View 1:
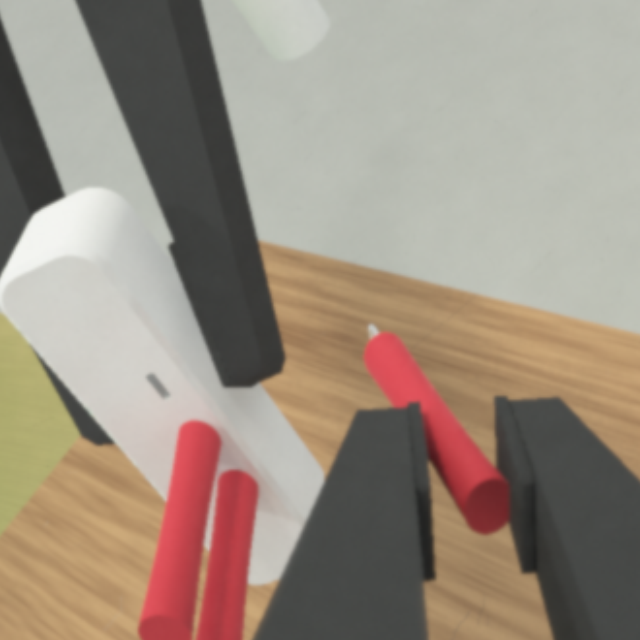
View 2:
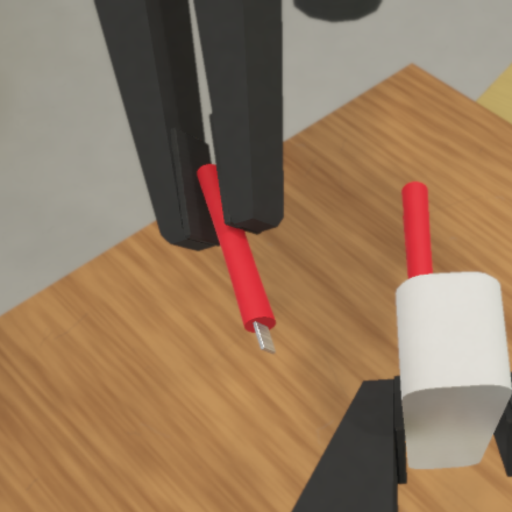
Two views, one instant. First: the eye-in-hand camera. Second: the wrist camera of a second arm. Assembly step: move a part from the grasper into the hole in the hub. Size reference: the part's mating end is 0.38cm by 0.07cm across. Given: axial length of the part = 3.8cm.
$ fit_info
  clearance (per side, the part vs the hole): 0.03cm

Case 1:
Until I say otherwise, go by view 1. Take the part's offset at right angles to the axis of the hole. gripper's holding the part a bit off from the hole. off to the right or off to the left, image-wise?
to the right
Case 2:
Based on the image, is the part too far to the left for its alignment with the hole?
No
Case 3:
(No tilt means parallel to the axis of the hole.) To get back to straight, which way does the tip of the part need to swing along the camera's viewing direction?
Toward the camera
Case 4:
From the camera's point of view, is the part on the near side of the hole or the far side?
The near side.
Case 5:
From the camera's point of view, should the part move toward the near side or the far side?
Toward the far side.
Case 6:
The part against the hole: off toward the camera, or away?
toward the camera
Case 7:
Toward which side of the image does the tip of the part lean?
Left
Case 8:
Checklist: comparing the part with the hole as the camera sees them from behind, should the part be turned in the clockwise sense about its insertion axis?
No
